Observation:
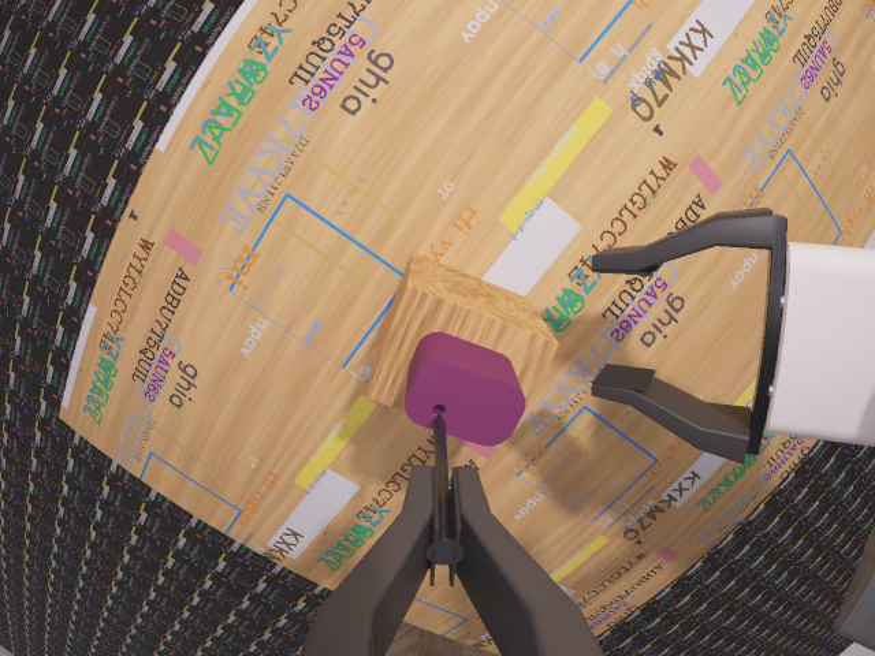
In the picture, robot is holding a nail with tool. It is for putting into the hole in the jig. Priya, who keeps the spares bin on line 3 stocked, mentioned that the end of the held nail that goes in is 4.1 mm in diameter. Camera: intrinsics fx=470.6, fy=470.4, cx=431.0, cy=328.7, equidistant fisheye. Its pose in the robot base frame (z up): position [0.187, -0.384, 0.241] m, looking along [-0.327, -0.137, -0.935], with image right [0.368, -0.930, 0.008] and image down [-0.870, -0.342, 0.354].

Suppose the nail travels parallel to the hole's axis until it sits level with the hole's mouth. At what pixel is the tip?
[438, 410]
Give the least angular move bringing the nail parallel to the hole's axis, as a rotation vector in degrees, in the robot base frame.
[0, 0, 0]
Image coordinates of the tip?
[438, 413]
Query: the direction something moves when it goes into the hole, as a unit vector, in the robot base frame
[0.00, 0.00, -1.00]
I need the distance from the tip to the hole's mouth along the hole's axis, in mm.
2.4
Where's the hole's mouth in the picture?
[439, 410]
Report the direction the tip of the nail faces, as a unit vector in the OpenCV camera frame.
[-0.01, -0.35, 0.94]
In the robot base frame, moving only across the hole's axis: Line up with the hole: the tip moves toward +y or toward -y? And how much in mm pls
0.1 mm -y
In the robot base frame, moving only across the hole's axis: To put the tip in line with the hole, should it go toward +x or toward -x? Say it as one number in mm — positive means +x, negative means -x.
0.1
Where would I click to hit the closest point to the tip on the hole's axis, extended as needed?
[439, 413]
